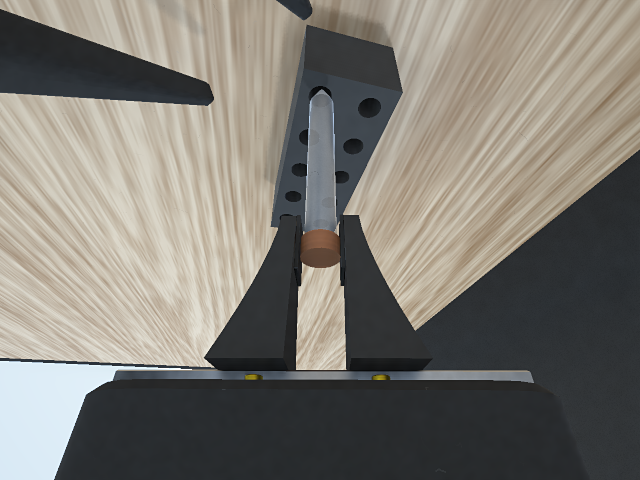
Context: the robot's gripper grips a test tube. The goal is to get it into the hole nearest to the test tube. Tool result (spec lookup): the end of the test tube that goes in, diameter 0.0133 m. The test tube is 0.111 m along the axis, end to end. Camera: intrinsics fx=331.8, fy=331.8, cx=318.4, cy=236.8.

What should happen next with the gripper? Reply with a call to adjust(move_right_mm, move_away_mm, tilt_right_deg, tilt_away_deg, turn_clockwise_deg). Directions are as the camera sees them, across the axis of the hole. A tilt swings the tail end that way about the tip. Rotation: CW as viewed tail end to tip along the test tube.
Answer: adjust(-0.8, 6.1, 0, 0, 0)
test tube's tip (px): (321,92)
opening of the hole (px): (320,97)
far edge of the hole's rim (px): (320,107)
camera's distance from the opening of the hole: 21.6 cm
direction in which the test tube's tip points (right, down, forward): [0.01, -0.83, 0.56]
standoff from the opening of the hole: 4.7 mm
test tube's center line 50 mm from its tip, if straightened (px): (321,151)
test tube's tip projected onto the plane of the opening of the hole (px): (321,87)
